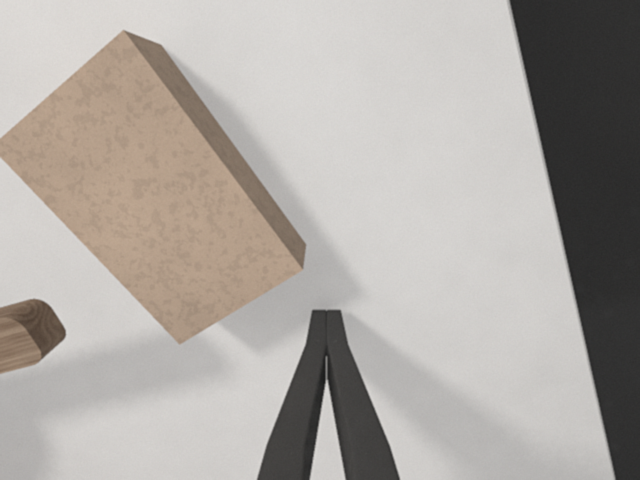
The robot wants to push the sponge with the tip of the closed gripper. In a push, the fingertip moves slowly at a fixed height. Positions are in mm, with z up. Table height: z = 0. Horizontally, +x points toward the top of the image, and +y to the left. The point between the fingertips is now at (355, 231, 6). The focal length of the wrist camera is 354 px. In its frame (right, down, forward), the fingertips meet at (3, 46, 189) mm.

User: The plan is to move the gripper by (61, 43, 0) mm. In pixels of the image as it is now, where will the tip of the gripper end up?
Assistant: (236, 216)

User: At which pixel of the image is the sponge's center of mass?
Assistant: (171, 202)

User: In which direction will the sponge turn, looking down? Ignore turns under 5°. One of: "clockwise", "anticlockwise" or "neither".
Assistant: anticlockwise

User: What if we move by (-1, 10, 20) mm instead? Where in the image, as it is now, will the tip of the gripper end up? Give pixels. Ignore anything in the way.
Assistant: (305, 352)

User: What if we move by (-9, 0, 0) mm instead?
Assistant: (326, 341)
